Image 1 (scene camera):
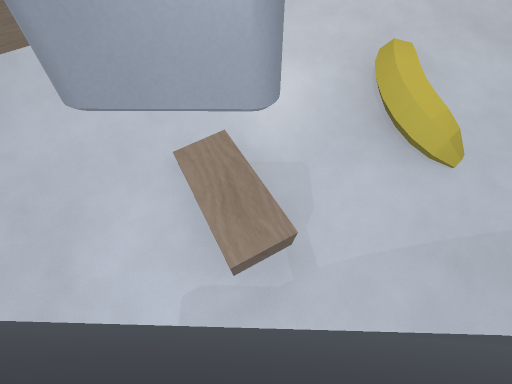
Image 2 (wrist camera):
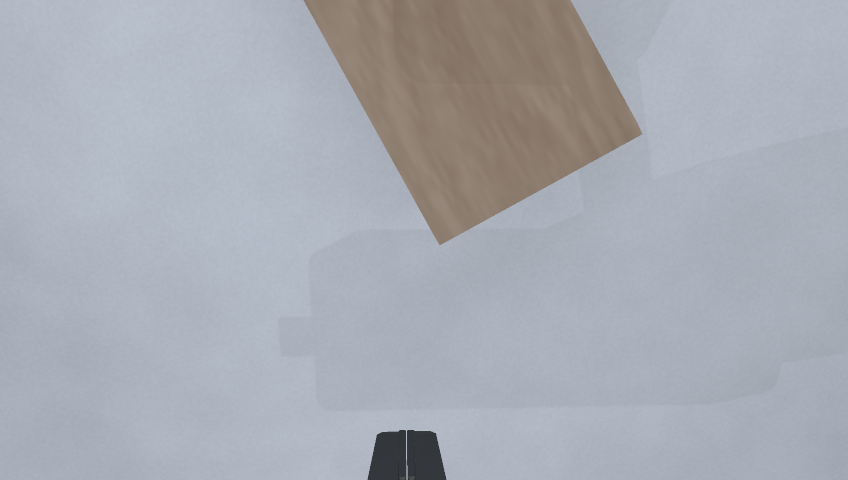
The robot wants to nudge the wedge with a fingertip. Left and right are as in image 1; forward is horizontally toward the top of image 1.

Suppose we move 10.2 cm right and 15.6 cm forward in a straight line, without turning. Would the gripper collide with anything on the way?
Yes
